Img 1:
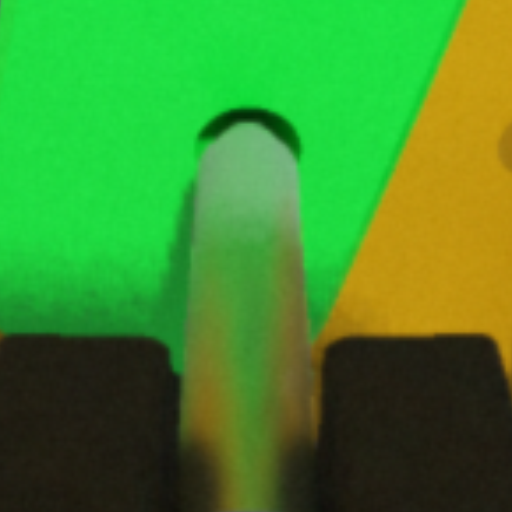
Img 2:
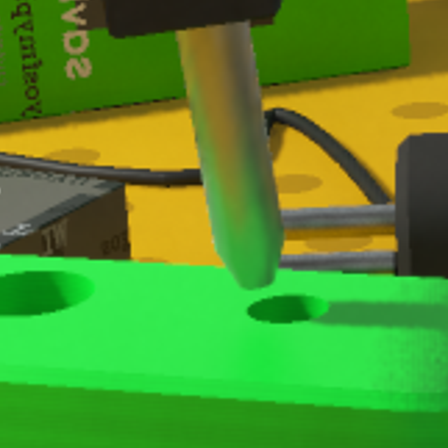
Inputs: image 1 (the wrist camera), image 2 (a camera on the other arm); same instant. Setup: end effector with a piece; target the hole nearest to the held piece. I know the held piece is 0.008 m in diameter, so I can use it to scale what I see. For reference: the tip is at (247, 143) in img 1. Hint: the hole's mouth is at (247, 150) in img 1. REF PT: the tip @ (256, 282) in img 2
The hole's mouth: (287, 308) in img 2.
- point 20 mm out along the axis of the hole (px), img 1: (257, 313)
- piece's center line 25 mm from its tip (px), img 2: (220, 73)
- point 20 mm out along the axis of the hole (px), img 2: (276, 140)
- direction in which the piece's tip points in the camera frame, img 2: [0.17, 0.90, 0.40]
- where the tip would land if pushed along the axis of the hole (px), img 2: (258, 310)
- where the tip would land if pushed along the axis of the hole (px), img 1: (245, 120)
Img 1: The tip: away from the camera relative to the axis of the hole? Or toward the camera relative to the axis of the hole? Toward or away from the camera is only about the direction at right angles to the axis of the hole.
toward
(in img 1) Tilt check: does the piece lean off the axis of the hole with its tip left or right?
right
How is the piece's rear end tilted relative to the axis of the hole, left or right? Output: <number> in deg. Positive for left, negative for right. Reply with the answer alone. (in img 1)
2
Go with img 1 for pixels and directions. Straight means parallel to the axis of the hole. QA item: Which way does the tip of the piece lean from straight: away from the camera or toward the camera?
The tip leans 5° away from the camera.
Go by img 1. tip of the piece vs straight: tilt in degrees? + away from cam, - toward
+5°
